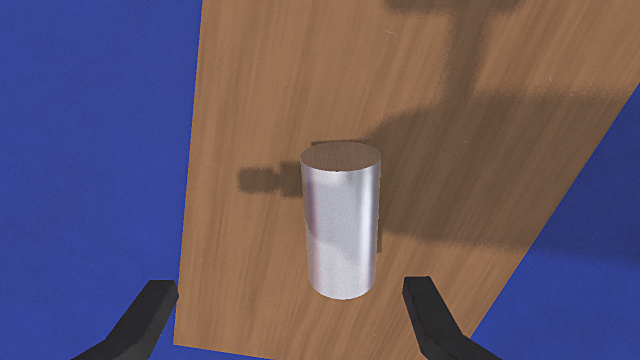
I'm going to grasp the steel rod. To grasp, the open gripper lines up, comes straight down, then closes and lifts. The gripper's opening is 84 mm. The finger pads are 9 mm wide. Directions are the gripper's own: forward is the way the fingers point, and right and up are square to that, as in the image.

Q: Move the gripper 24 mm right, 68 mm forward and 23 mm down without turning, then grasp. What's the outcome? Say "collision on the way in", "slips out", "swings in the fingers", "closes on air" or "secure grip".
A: secure grip

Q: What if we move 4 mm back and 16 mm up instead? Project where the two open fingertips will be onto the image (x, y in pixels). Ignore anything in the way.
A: (163, 261) and (410, 258)

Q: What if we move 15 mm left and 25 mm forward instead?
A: (164, 246) and (354, 244)

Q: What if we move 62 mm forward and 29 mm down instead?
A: (227, 246) and (371, 245)

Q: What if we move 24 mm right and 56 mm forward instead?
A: (262, 209) and (421, 207)
